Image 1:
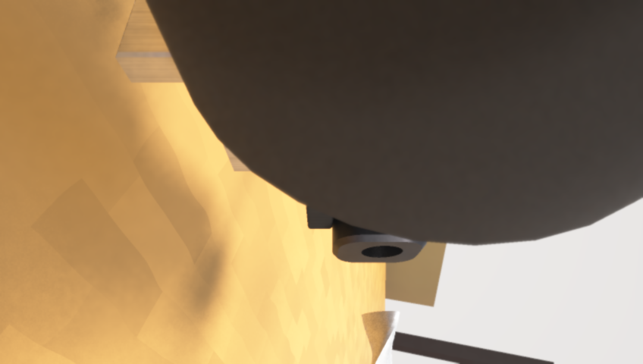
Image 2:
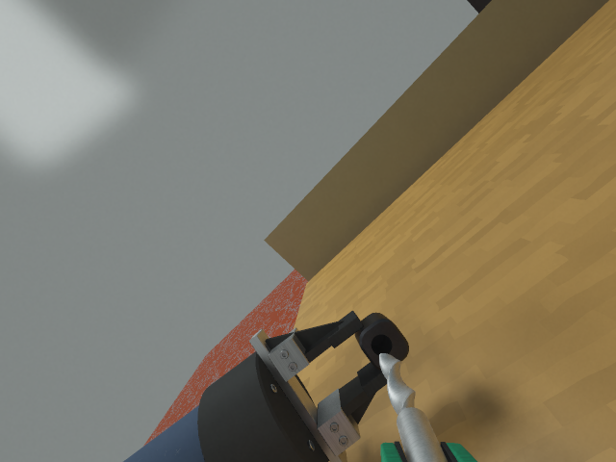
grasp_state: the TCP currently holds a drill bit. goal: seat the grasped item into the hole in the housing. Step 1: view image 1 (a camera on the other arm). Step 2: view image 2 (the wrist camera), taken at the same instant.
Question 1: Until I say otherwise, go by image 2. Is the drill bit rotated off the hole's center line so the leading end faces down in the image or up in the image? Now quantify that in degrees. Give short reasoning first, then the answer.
Leading end at [388, 359]
50 mm back along its center line: [415, 429]
If it were straight, that would be at [427, 411]
The difference has a component of 19.2 px down in the image
At about 3.47 px/mm, that's 19.2 / 3.47 = 5.5 mm
Its back end leans asin(5.5 / 50) = 6° that way, so its leading end points up in the image
Final answer: Up, 6°

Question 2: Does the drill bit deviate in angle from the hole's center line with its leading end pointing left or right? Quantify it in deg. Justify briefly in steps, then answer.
Leading end at [388, 359]
50 mm back along its center line: [415, 429]
If it were straight, that would be at [427, 411]
The difference has a component of 12.8 px left
At about 3.28 px/mm, that's 12.8 / 3.28 = 3.9 mm
Its back end leans asin(3.9 / 50) = 4° that way, so its leading end points right
Final answer: Right, 4°

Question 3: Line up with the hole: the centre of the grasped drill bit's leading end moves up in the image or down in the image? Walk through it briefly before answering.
Leading end at [388, 359], hole at [381, 345]
Gap along the axis ≈ 16.1 mm
Pushed straight in, it lands at [381, 349]
Its miss has a component of 4.5 px down in the image
Scale that way ≈ 1.94 px/mm
Offset = 4.5 / 1.94 = 2.3 mm
Final answer: Up
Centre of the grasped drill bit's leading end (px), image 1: [380, 313]
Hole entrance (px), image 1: [381, 251]
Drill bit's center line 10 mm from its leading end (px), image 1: [381, 357]
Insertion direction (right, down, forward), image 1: [0.00, -0.89, 0.45]
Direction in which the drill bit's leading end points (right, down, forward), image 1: [0.04, -0.82, 0.56]
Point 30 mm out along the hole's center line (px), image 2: [396, 364]
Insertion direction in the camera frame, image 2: [0.04, 0.12, 0.99]
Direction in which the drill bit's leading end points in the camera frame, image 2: [0.12, 0.01, 0.99]
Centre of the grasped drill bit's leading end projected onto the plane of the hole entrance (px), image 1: [375, 250]
